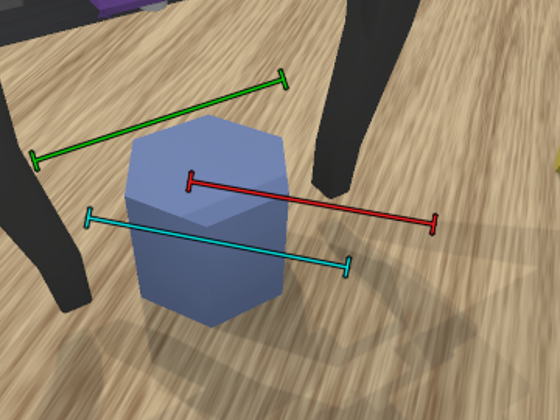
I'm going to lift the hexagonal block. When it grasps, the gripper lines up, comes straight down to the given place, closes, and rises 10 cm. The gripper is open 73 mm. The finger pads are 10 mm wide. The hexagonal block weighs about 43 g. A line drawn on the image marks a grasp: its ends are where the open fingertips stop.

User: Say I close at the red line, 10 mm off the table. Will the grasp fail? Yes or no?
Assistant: Yes
